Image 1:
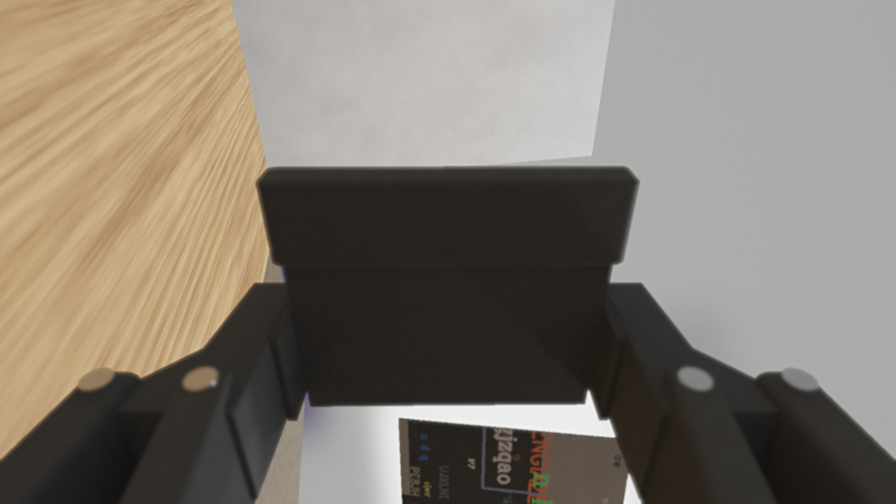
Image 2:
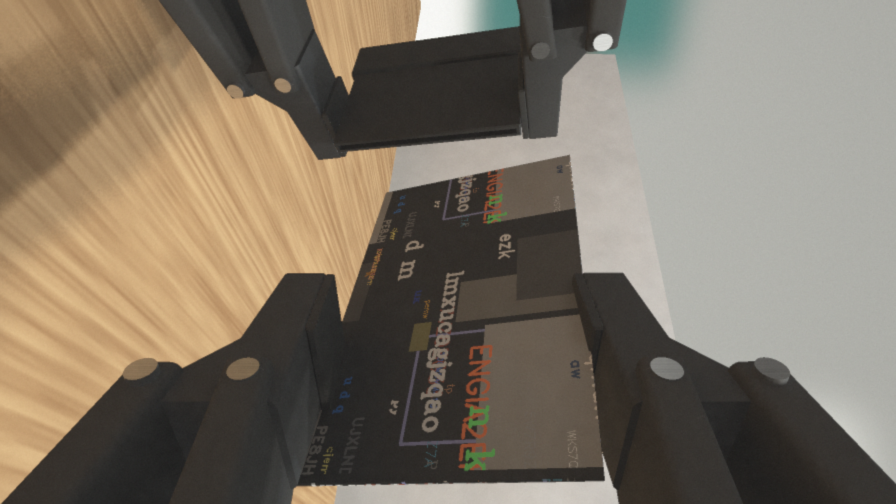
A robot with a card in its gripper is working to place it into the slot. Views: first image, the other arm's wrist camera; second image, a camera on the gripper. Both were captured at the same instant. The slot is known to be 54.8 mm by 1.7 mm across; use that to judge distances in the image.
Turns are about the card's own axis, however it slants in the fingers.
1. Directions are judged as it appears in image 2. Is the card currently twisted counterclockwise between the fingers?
Yes

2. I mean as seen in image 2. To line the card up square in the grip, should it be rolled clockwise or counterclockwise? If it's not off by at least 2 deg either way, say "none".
Clockwise

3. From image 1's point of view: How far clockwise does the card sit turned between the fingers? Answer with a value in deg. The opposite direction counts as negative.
18
